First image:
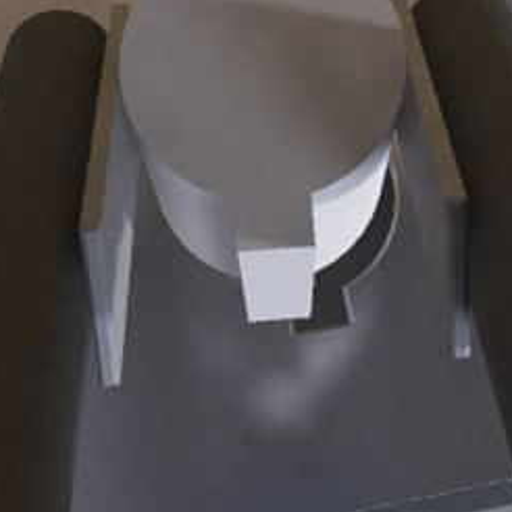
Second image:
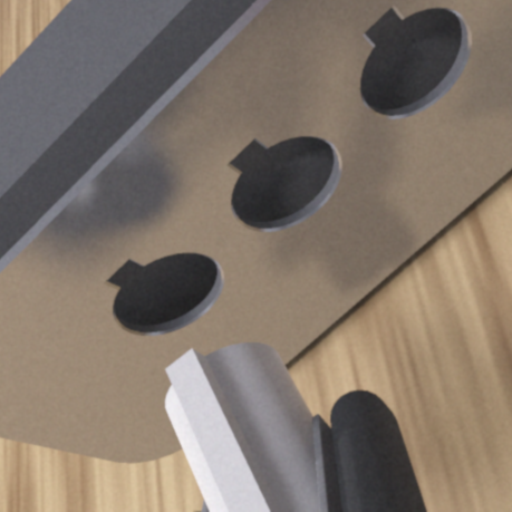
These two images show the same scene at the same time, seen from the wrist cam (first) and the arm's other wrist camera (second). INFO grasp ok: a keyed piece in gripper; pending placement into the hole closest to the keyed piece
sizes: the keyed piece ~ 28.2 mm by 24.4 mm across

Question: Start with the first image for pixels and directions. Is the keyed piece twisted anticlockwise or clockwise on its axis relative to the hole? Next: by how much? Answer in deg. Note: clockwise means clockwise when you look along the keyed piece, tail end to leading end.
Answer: 7° clockwise
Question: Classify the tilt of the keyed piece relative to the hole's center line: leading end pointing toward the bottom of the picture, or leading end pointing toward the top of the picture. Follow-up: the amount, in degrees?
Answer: 0°
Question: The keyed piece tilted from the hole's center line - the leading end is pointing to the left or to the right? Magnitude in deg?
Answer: 0°
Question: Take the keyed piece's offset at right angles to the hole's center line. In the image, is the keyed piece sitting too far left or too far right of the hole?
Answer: Left
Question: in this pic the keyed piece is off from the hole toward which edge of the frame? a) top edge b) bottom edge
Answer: b
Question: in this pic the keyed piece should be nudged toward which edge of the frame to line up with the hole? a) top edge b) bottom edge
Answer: a
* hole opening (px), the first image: [296, 196]
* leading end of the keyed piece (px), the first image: [268, 167]
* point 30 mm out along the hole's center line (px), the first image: [297, 134]
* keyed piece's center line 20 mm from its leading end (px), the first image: [265, 116]
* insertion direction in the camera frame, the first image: [0.00, 0.37, 0.93]
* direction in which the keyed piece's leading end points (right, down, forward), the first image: [0.00, 0.37, 0.93]
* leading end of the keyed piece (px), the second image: [224, 384]
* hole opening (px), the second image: [169, 295]
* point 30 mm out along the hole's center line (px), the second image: [221, 402]
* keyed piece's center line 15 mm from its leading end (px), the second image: [255, 447]
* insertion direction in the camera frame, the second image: [-0.42, -0.67, 0.61]
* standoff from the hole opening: 29 mm
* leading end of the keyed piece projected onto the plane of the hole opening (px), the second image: [173, 281]
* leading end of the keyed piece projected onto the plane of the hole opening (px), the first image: [271, 223]
